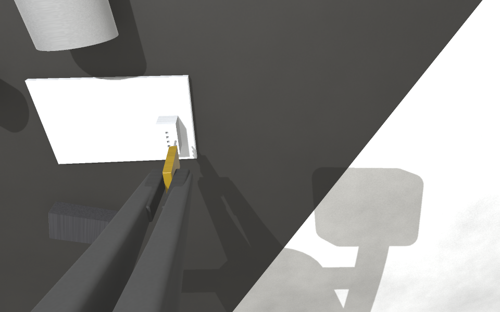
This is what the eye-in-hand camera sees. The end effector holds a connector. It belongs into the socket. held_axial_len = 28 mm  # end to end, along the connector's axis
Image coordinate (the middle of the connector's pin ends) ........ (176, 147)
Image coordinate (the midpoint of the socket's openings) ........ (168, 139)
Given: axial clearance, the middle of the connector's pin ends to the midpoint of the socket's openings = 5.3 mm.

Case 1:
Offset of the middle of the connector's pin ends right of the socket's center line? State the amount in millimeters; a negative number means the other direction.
5
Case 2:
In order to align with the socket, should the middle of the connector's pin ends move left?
Yes
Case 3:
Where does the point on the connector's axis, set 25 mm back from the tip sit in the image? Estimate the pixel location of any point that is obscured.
(169, 178)
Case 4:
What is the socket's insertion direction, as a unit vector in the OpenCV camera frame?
[-0.08, -0.54, 0.84]
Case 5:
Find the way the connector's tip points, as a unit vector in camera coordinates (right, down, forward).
[-0.08, -0.54, 0.84]
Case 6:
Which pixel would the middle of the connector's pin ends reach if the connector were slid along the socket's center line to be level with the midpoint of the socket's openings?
(177, 142)
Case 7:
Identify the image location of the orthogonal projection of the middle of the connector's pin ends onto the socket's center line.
(166, 145)
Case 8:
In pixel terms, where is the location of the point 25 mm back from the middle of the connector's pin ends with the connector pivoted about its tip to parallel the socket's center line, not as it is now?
(169, 178)
